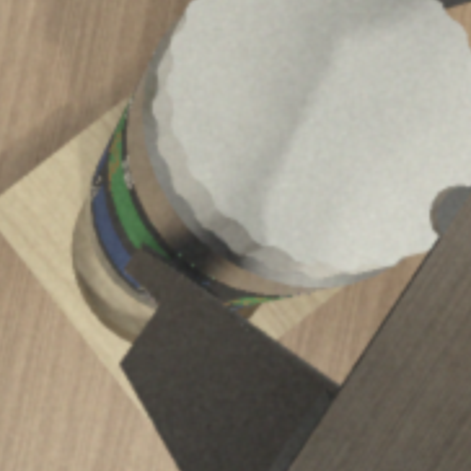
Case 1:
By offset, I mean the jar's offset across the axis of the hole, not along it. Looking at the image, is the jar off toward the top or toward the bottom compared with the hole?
It's off toward the top of the image.

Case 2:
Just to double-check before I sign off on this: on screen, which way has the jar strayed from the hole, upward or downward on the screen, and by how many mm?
Upward, 12.6 mm

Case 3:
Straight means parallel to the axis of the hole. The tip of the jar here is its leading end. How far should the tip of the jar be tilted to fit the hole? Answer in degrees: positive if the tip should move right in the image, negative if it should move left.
+8°

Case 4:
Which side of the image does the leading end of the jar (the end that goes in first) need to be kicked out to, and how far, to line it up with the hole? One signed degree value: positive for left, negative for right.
-8°

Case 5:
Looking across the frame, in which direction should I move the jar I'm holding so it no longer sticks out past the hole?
To the left.

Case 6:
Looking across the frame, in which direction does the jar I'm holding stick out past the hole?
To the right.

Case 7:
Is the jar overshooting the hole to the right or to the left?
right

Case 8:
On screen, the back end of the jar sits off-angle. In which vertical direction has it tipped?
Up

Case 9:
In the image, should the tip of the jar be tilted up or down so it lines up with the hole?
up

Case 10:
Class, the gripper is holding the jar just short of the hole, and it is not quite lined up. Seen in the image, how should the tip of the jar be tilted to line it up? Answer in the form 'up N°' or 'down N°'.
up 15°
